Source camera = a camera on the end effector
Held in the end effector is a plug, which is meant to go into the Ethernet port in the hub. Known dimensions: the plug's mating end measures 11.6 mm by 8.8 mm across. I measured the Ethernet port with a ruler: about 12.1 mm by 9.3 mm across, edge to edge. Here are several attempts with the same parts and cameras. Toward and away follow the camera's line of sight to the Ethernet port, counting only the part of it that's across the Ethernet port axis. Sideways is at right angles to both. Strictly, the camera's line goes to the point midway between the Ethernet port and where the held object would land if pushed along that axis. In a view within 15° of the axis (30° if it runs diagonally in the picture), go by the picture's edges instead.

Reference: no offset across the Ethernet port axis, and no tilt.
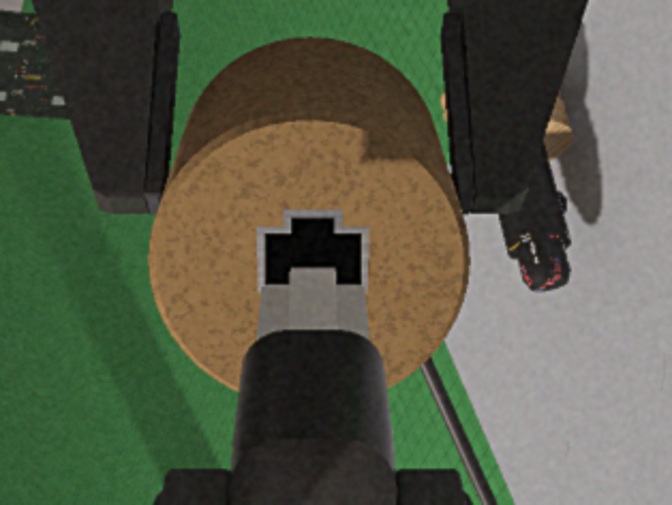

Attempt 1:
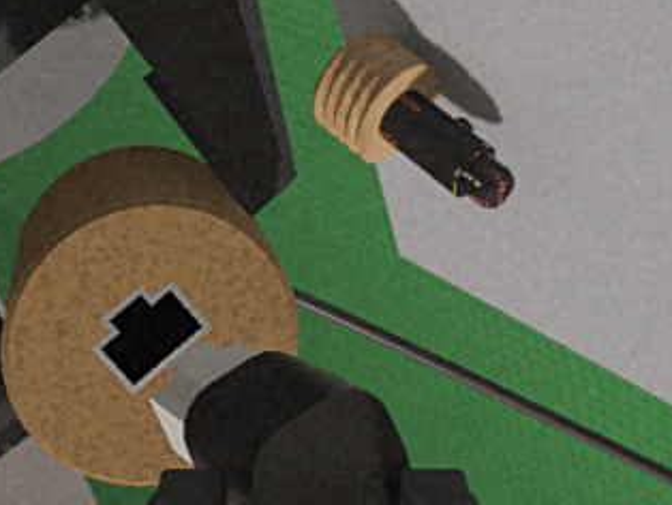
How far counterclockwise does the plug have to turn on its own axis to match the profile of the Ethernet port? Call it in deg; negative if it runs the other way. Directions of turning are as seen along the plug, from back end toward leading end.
15
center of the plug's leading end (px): [205, 394]

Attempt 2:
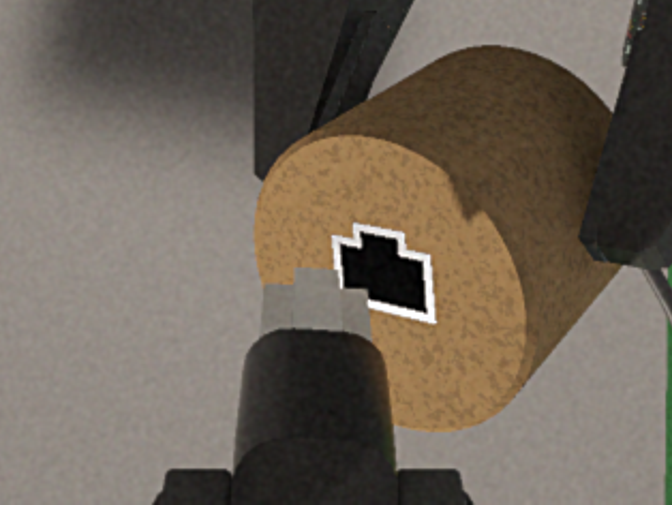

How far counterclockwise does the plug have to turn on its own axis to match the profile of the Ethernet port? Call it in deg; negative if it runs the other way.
9
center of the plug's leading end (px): [313, 312]
